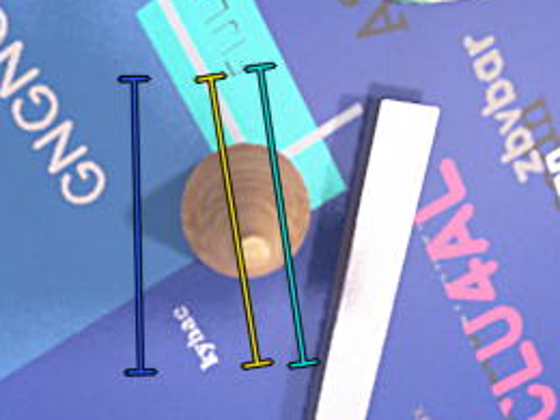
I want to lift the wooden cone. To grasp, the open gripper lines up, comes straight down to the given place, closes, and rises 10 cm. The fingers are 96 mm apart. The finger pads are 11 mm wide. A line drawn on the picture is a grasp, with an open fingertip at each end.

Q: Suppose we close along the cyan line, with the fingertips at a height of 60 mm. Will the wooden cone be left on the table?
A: Yes
